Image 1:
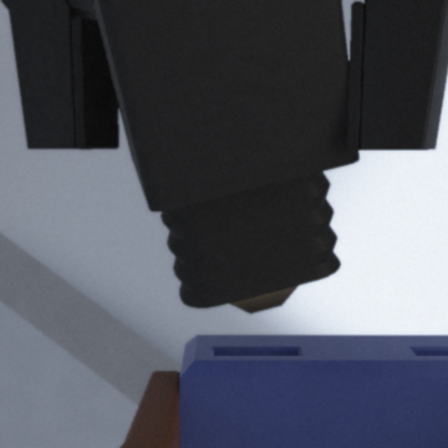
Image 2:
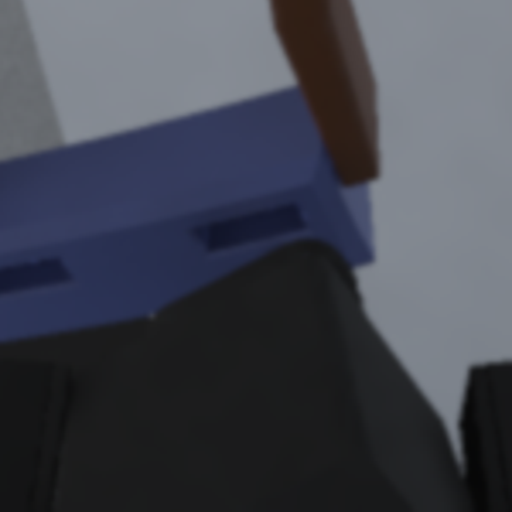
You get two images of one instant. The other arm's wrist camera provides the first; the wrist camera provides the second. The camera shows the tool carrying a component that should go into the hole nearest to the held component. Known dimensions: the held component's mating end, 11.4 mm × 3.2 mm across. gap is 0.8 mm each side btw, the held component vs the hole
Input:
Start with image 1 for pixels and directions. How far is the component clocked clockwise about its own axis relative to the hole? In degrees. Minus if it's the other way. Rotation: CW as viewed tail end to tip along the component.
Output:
-9

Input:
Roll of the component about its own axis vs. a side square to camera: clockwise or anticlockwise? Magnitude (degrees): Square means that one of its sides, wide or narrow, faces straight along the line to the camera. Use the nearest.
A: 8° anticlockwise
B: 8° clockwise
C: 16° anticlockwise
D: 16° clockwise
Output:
A

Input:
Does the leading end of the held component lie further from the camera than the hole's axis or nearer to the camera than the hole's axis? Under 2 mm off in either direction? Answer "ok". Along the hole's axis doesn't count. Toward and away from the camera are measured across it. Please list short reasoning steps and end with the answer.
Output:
Image 1: tip at (265, 308), hole at (256, 351)
Image 2: tip at (249, 289), hole at (250, 231)
Let g be the gap along the axis, d the offset away from image 1's camera, and s the offset to the right in image 1
s ≈ 1.3 mm
In image 1 it looks 6.7 mm out along the axis: 0.97 g + 0.25 d = 6.7
In image 2 it looks 7.0 mm out along the axis: 0.73 g + 0.64 d + 0.24 s = 7.0
Solving: g = 6.0 mm, d = 3.6 mm
Final answer: Further

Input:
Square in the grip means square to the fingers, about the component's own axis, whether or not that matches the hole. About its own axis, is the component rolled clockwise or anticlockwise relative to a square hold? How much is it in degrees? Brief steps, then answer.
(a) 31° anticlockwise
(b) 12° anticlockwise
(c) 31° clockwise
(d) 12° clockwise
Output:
Across its tip, its midline runs from (249, 312) to (280, 304)
Square in the fingers, that would run from (250, 308) to (280, 308)
So it's rolled about 31° anticlockwise
Final answer: a

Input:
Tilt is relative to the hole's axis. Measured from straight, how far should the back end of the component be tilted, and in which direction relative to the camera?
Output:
16°, away from the camera

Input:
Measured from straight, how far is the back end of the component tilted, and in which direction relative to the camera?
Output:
16°, toward the camera
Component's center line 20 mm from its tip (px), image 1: (242, 187)
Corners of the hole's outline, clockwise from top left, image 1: (214, 347), (297, 347), (300, 355), (214, 355)
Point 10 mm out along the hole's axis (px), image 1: (257, 286)
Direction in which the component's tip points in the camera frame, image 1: [0.18, 0.84, 0.52]
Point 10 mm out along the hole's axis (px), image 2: (248, 294)
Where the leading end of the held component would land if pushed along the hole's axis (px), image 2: (250, 252)
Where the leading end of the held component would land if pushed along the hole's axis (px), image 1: (264, 345)
